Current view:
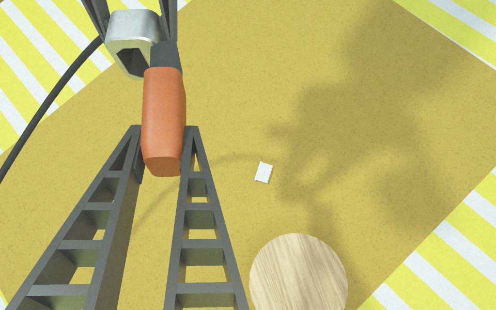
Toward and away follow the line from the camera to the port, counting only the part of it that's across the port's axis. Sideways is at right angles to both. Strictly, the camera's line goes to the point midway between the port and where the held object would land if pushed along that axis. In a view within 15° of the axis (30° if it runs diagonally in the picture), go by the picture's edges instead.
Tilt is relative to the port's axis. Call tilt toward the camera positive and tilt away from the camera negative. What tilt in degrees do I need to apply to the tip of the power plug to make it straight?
+2°

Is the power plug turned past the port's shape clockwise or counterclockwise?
clockwise

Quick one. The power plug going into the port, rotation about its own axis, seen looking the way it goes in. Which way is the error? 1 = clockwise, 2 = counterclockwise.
1

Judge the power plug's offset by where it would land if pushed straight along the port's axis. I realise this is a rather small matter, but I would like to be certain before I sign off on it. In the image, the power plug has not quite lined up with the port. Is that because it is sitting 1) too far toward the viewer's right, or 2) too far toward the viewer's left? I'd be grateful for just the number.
1

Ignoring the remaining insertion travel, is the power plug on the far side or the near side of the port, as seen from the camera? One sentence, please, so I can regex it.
It is on the near side.

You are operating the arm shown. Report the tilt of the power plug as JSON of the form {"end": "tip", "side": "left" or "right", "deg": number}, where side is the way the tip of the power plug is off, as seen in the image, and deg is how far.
{"end": "tip", "side": "left", "deg": 5}
